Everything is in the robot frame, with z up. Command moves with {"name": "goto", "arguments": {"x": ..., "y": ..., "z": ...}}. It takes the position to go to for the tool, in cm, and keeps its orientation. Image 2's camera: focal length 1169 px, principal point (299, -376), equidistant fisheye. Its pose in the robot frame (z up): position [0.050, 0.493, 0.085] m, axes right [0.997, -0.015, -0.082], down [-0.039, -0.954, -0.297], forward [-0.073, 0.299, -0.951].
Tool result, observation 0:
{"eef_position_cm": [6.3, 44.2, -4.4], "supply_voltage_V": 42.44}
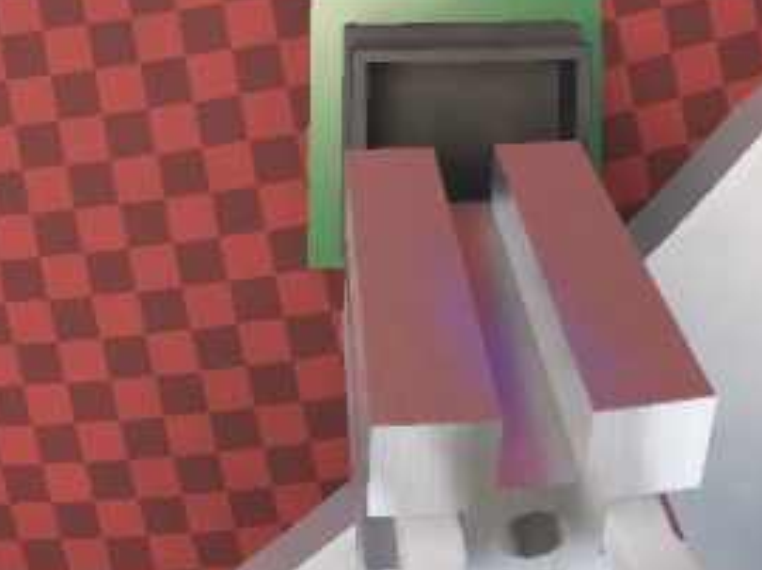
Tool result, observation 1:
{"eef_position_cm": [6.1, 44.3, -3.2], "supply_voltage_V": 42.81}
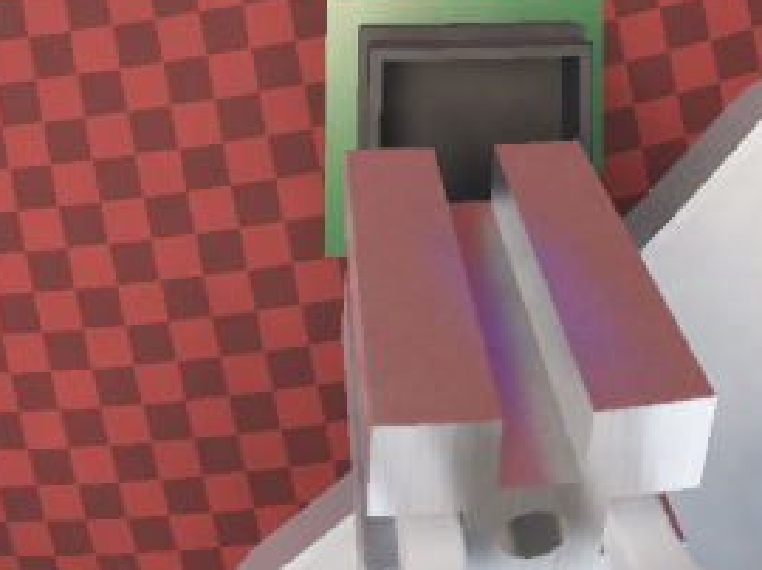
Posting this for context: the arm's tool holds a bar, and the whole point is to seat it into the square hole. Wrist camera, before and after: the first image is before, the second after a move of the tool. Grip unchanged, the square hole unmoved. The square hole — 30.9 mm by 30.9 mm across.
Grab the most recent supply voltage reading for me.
42.81 V

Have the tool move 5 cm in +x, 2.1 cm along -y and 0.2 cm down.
{"name": "goto", "arguments": {"x": 11.1, "y": 42.2, "z": -3.4}}
